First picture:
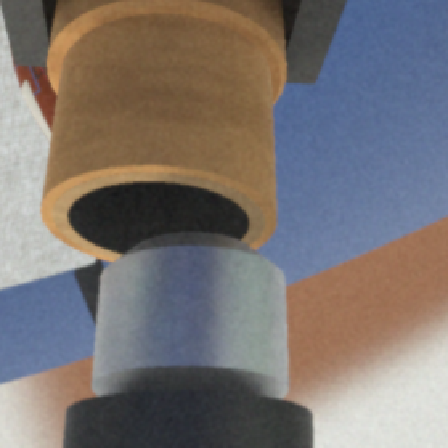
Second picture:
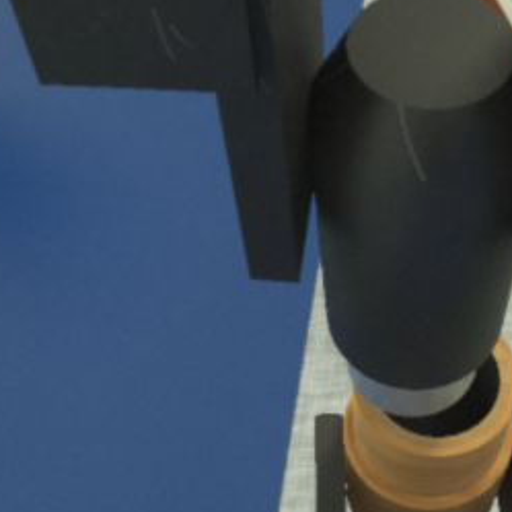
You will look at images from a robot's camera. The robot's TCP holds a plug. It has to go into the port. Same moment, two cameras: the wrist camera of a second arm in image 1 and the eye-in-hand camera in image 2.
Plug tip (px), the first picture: (193, 259)
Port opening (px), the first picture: (158, 224)
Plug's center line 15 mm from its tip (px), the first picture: (188, 432)
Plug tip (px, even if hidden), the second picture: (411, 363)
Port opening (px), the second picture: (436, 378)
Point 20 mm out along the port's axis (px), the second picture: (448, 294)
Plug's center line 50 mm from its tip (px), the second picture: (429, 83)
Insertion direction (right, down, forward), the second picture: [0.01, 0.55, 0.83]
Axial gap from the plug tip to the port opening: 2.9 mm
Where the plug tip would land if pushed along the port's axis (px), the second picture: (410, 374)
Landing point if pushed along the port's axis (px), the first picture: (194, 229)

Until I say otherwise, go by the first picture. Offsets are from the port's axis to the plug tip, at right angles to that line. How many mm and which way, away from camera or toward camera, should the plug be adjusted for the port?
0.8 mm toward the camera.

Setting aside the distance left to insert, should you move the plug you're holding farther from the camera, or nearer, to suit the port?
Nearer

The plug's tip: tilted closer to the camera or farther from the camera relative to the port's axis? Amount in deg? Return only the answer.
Farther, 2°

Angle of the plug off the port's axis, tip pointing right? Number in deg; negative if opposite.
-1
